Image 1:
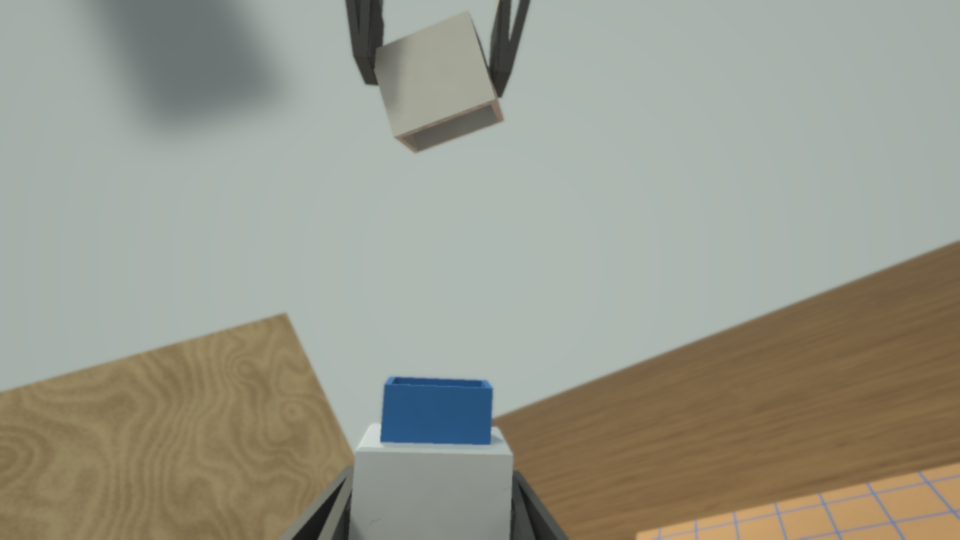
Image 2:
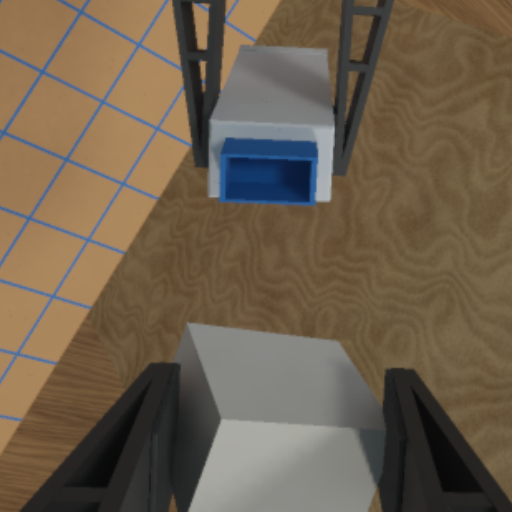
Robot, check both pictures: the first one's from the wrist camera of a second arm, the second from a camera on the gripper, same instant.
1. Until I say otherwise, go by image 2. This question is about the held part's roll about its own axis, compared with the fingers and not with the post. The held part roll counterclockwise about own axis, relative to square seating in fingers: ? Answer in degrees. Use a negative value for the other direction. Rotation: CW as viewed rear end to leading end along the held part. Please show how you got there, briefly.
Across its leading end, its midline runs from (170, 367) to (321, 382)
Square in the fingers, that would run from (165, 391) to (326, 360)
So it's rolled about 17° clockwise
Answer: -17

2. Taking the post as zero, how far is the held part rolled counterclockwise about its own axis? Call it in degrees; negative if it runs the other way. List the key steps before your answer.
Across its leading end, its midline runs from (170, 367) to (321, 382)
Matched to the post, that would run from (165, 391) to (326, 360)
So it's rolled about 18° clockwise
Answer: -18

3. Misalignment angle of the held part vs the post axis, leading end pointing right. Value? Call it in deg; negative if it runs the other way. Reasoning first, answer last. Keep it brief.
Leading end at (249, 375)
20 mm back along its center line: (292, 470)
If it were straight, that would be at (237, 478)
The difference has a component of 54.1 px right
At about 8.11 px/mm, that's 54.1 / 8.11 = 6.7 mm
Its rear end leans asin(6.7 / 20) = 20° that way, so its leading end points left
Answer: -20

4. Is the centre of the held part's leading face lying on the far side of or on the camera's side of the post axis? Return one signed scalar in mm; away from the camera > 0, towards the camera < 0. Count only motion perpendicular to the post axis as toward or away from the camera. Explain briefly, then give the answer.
Image 2: leading end at (249, 375), post at (268, 179)
Image 1: leading end at (451, 129), post at (439, 382)
Let g be the gap along the axis, d the offset away from image 2's camera, and s the offset to the right in image 2
s ≈ 1.1 mm
In image 2 it looks 28.7 mm out along the axis: 0.38 g + 0.93 d - 0.01 s = 28.7
In image 1 it looks 58.4 mm out along the axis: 0.99 g + 0.14 d + 0.01 s = 58.4
Solving: g = 58.0 mm, d = 7.2 mm
Answer: +7.2

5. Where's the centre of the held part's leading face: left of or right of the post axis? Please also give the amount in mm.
right, 1.1 mm
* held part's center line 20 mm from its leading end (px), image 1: (428, 51)
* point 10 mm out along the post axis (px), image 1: (442, 333)
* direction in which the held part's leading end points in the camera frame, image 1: [0.28, 0.96, -0.06]
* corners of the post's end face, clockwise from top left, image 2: (220, 153), (318, 157), (315, 205), (218, 201)
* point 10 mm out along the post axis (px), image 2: (265, 198)
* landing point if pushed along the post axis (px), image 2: (269, 211)
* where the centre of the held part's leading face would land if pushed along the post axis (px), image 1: (436, 377)

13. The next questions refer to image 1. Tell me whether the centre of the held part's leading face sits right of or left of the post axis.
left

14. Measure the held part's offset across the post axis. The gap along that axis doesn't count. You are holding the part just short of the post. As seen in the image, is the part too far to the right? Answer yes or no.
No
